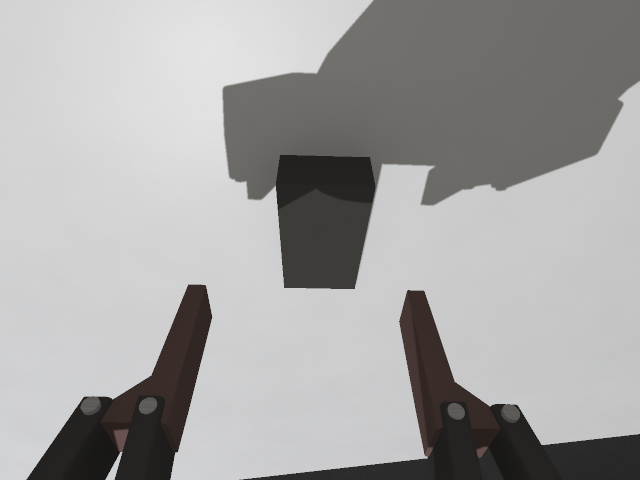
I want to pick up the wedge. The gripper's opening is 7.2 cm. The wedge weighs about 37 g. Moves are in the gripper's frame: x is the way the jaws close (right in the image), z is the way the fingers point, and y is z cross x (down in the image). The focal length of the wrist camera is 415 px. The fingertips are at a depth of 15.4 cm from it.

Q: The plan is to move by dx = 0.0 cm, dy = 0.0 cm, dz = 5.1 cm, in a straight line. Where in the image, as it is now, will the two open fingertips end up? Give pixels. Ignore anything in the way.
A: (231, 217) and (386, 222)

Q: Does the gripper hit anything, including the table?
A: No.
